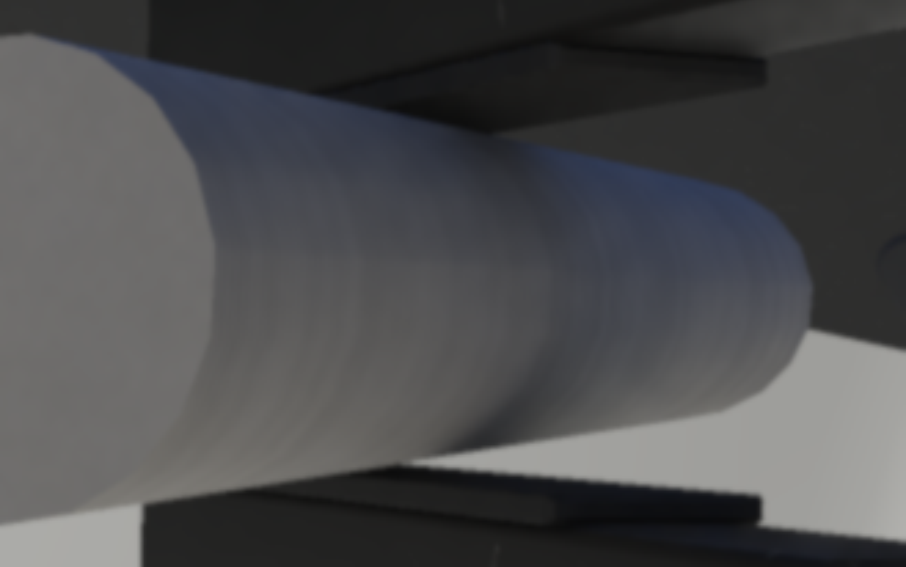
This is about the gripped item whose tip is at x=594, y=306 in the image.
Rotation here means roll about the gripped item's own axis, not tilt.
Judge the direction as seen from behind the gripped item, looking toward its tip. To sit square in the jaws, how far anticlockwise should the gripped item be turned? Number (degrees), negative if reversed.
-5
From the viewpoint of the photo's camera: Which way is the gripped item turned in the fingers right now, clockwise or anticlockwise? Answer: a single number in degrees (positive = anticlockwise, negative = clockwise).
5
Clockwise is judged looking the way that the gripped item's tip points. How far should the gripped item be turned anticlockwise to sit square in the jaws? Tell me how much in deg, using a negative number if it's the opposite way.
-5
